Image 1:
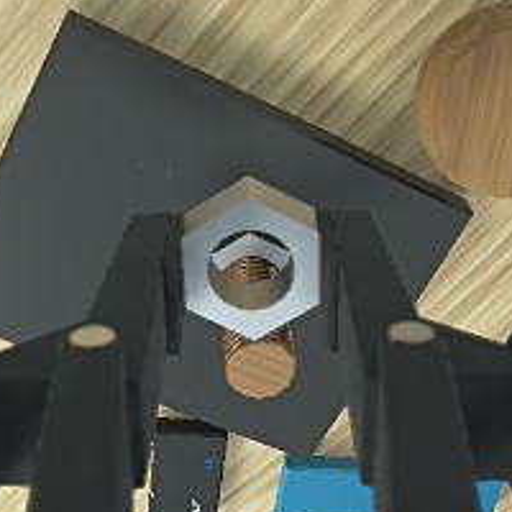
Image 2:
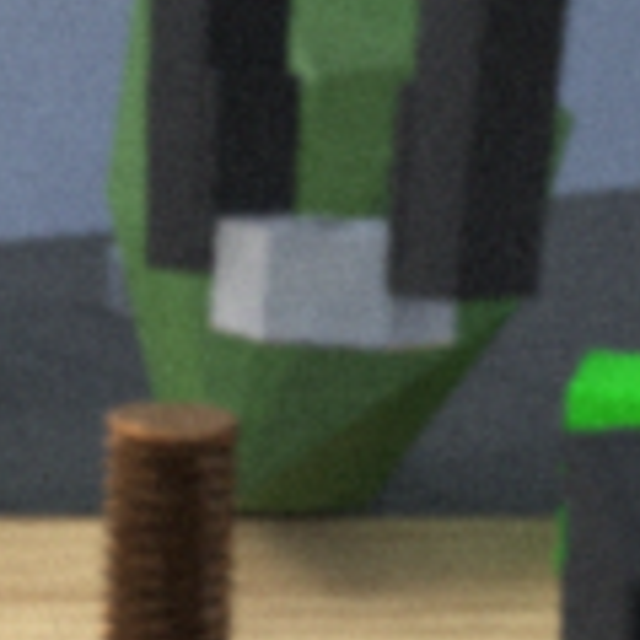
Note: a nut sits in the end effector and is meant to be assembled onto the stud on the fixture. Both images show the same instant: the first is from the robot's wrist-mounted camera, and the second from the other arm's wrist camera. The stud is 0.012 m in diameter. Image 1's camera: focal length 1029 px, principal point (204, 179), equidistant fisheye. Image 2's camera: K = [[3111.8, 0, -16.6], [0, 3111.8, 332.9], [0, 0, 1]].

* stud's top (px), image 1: (261, 370)
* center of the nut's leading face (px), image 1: (250, 244)
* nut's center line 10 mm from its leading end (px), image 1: (251, 270)
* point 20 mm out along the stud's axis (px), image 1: (269, 444)
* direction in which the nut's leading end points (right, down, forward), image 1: [0.04, -0.31, 0.95]
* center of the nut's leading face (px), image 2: (331, 336)
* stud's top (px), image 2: (173, 416)
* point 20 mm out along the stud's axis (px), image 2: (182, 186)
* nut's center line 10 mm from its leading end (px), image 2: (337, 228)
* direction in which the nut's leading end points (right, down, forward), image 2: [-0.04, 0.99, 0.11]
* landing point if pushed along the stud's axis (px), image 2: (330, 369)
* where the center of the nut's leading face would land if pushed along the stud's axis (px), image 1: (249, 235)
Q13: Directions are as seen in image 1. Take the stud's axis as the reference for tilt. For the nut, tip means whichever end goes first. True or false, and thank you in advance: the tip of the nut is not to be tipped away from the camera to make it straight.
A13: True
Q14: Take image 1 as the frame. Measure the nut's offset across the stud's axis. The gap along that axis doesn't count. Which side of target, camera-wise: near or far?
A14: Near.
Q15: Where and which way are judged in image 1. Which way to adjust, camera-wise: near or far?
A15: Far.
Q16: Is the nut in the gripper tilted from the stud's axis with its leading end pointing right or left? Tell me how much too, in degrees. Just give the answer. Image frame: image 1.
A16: right, 3°
